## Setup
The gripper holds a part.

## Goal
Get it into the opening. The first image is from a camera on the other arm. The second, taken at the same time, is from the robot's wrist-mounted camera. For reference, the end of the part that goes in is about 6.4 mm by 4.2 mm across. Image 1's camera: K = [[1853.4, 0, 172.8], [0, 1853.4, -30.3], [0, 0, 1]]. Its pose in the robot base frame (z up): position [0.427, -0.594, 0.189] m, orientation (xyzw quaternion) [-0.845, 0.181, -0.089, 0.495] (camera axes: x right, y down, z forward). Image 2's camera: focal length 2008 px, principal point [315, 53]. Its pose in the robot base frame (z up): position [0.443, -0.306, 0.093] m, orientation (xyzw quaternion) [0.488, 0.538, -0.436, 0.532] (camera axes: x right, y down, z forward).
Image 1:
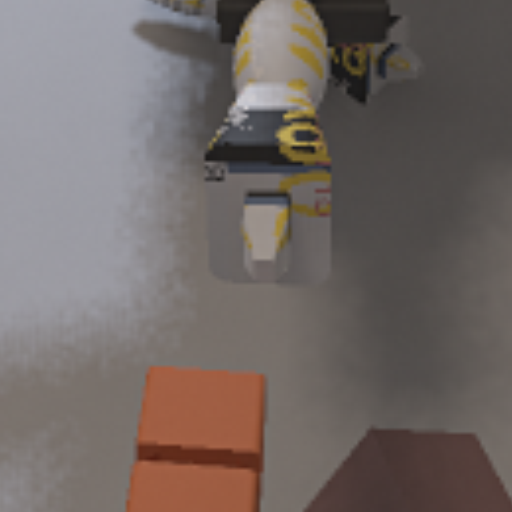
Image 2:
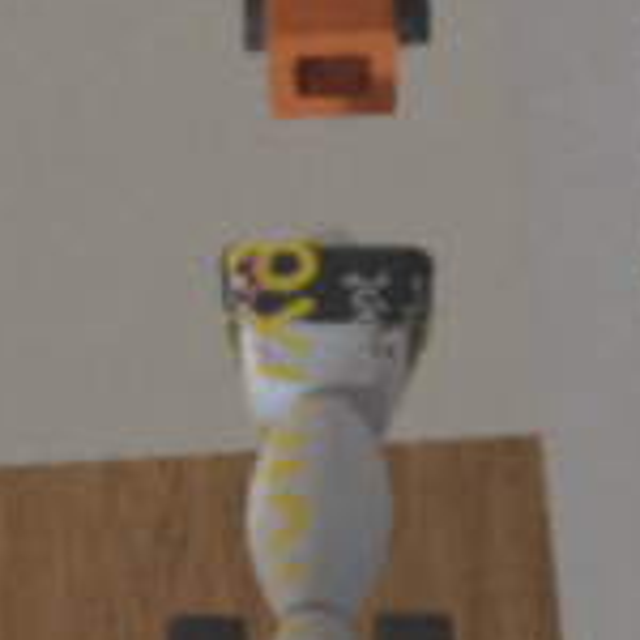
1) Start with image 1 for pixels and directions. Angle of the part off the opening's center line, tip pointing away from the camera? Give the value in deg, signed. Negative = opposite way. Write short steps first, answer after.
Tip at [263, 271]
30 mm back along its center line: [281, 64]
If it were straight, that would be at [281, 74]
The difference has a component of 10.5 px toward the camera
At about 7.81 px/mm, that's 10.5 / 7.81 = 1.3 mm
Its tail end leans asin(1.3 / 30) = 2° that way, so its tip points away from the camera
Answer: 2
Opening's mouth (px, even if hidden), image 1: [205, 421]
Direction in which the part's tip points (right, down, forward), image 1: [-0.10, 0.58, -0.81]
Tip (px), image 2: [329, 236]
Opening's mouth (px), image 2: [332, 76]
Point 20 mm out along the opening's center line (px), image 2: [337, 222]
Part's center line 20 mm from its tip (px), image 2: [323, 408]
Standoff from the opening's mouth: 17.7 mm
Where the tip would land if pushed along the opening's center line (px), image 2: [325, 107]
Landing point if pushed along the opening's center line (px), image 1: [250, 418]
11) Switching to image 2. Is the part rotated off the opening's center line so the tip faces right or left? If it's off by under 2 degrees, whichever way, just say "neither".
Right
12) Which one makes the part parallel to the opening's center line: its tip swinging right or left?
Left
